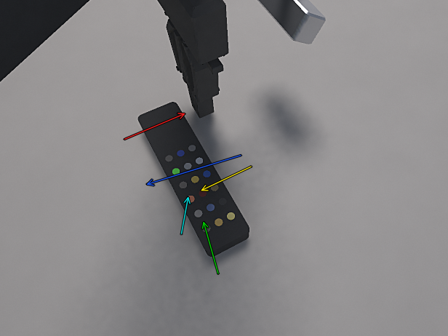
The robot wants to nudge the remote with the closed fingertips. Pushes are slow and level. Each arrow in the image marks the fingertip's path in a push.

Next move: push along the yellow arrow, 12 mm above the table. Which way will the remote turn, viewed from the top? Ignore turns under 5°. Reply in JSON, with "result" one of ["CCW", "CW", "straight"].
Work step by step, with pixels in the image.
The push goes from [251, 166] to [201, 190].
In the image, it goes mostly left.
The center of mass is at [191, 173].
The push's line passes below the center of mass.
Pushing left, below the center of mass, turns it clockwise.
Answer: {"result": "CW"}
